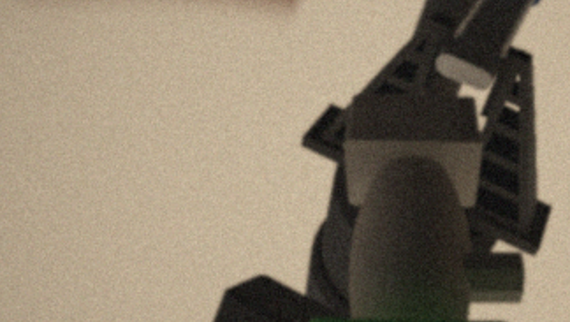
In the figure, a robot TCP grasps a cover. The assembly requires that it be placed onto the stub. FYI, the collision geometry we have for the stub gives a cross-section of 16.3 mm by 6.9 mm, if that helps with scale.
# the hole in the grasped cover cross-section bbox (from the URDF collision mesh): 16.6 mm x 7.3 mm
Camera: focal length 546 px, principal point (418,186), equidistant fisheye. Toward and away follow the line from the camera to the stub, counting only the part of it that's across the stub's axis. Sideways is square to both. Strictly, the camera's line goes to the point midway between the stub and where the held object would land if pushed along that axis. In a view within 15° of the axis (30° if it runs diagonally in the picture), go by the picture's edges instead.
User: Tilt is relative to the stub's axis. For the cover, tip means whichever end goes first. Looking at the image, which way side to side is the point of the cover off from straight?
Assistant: Left

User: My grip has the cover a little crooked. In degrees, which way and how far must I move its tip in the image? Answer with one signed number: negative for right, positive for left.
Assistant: -19°

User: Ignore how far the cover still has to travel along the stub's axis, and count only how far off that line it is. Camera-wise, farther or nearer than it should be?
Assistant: Nearer

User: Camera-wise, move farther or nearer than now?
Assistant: Farther

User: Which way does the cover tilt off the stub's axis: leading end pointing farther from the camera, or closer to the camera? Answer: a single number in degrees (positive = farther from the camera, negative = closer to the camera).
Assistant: 11

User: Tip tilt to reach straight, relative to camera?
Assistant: 11° toward the camera.

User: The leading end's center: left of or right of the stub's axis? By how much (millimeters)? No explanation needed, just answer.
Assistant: 3 mm left

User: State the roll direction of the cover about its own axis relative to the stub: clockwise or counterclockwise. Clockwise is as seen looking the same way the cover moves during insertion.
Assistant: Counterclockwise

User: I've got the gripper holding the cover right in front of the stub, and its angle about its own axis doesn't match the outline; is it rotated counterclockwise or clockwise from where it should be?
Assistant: It's rotated 13° counterclockwise from where it should be.

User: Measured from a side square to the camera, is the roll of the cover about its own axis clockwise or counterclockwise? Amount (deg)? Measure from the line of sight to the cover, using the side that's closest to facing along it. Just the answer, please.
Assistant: 0 degrees
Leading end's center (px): (413,126)
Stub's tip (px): (463,72)
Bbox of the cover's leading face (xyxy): [352, 92, 476, 157]
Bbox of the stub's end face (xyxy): [435, 54, 491, 90]
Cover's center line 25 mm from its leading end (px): (411,205)
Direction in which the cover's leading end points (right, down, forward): [0.00, -0.68, 0.73]
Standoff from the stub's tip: 31 mm
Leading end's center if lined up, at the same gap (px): (421,141)
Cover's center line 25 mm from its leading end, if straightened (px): (365,201)
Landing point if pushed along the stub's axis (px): (457,58)
